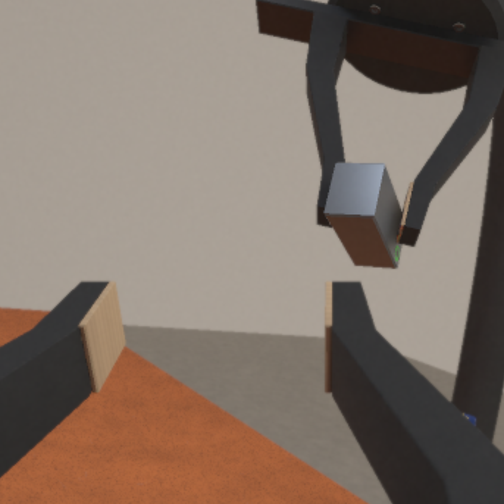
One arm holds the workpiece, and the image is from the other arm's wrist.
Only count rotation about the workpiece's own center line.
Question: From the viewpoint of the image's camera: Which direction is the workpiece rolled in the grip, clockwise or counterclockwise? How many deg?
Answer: Counterclockwise, 18°

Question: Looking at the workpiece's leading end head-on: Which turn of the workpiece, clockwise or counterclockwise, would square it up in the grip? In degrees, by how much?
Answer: Clockwise, 18°

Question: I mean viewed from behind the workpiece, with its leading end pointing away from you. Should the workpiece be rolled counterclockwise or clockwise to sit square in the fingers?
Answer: Counterclockwise

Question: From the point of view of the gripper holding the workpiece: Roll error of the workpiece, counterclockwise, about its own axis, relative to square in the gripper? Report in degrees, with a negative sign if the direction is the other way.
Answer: -18
